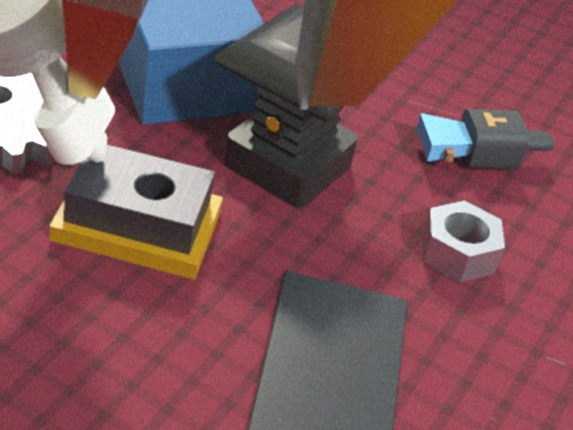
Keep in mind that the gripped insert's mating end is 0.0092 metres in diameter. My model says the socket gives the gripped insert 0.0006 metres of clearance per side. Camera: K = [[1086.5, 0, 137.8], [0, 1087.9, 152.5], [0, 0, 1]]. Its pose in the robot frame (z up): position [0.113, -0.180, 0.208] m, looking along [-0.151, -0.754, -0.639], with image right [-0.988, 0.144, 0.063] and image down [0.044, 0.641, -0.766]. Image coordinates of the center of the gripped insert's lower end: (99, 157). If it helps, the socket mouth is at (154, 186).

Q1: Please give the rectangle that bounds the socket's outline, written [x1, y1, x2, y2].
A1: [135, 173, 174, 199]
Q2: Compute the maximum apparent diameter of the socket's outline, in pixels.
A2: 39 px
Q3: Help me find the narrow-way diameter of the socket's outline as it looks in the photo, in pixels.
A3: 26 px
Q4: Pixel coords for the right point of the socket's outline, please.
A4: (174, 187)
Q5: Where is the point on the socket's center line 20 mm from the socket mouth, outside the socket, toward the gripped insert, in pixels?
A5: (160, 127)
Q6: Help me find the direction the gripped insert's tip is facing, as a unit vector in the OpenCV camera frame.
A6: [0.38, 0.69, 0.62]
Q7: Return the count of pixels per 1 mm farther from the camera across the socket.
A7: 2.5
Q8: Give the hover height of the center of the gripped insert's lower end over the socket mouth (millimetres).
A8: 1.0 mm
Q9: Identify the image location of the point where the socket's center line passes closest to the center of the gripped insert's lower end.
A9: (154, 183)
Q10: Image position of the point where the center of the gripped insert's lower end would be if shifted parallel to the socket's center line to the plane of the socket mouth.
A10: (99, 160)
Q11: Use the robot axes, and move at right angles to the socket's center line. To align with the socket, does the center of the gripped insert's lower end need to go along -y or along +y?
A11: +y
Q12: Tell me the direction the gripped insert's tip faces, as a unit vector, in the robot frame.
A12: [-0.44, 0.02, -0.90]
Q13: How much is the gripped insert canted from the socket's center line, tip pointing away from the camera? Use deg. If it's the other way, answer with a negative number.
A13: 4
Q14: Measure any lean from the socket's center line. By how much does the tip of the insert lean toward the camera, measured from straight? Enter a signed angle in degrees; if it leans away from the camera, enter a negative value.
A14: -4°
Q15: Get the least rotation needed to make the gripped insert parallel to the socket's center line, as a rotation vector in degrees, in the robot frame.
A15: [-1, -26, 0]
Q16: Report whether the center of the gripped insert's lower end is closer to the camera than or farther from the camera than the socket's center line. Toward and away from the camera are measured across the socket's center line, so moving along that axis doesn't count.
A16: Farther
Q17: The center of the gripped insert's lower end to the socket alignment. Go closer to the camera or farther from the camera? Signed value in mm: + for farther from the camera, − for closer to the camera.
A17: -9.0
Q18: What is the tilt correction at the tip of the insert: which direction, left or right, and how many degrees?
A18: Left, 26°
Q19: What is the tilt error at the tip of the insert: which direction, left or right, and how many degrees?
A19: Right, 26°
